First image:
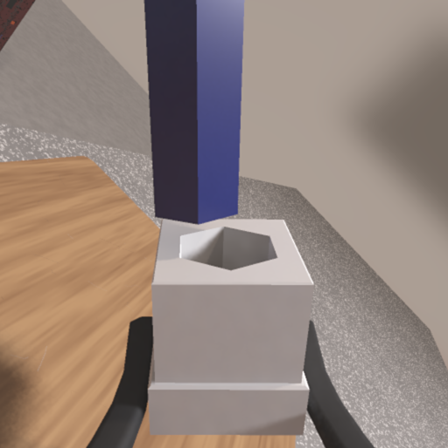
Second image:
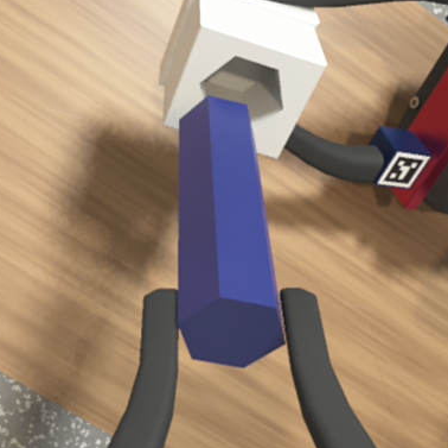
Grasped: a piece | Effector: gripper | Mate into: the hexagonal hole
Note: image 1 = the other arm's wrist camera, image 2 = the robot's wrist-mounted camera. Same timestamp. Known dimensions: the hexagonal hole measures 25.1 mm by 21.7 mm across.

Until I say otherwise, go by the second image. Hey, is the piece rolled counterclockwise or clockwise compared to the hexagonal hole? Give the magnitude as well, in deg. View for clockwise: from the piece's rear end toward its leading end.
Counterclockwise, 4°
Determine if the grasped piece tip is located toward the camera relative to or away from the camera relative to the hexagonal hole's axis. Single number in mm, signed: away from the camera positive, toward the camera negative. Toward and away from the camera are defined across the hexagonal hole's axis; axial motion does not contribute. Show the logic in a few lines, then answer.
The second image: leading end at x=217, y=128, hexagonal hole at x=241, y=96
The first image: leading end at x=194, y=207, hexagonal hole at x=227, y=246
Let g be the gap along the axis, d the offset away from the second image's camera, and s the offset to the right in the second image
s ≈ -7.7 mm
In the second image it looks 7.6 mm out along the axis: 0.5 g + 0.87 d + 0.04 s = 7.6
In the first image it looks 8.9 mm out along the axis: 0.91 g - 0.21 d - 0.35 s = 8.9
Solving: g = 7.9 mm, d = 4.6 mm
Answer: 4.6
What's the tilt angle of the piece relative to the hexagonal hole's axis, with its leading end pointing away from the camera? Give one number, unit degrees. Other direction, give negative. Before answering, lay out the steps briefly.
If it were straight, the piece would be seen about 32° from end-on
It's seen about 33° from end-on
Its rear end leans 33 - 32 = 1° away from the camera, so its leading end points toward the camera
Answer: -1
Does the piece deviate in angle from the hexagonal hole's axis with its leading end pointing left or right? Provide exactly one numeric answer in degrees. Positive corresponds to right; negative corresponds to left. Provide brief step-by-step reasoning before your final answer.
Leading end at x=217, y=128
50 mm back along its center line: x=226, y=256
If it were straight, that would be at x=225, y=253
The difference has a component of 0.9 px right
At about 4.67 px/mm, that's 0.9 / 4.67 = 0.2 mm
Its rear end leans asin(0.2 / 50) = 0° that way
Answer: 0
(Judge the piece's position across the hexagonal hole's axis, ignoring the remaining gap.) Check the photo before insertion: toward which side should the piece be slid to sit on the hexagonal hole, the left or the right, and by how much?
The right, 7.7 mm
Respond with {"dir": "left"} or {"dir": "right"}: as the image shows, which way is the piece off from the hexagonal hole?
{"dir": "left"}
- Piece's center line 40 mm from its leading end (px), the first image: x=192, y=18
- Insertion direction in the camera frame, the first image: [0.00, 0.90, 0.44]
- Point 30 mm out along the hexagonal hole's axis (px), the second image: x=250, y=157
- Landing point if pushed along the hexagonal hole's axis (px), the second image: x=216, y=113
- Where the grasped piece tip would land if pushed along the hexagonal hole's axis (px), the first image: x=194, y=238
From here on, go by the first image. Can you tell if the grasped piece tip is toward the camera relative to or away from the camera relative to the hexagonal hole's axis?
Away
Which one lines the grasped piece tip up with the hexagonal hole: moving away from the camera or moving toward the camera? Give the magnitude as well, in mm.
Toward, 4.5 mm
